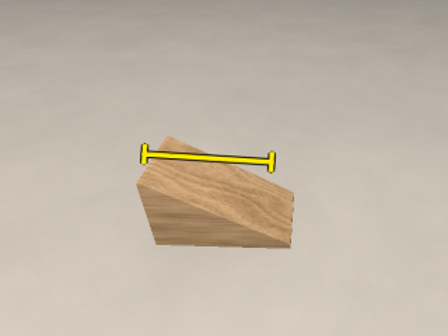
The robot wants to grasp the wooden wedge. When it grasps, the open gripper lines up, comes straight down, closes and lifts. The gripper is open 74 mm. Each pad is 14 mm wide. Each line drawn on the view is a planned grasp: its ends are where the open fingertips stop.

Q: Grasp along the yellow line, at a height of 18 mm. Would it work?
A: No.
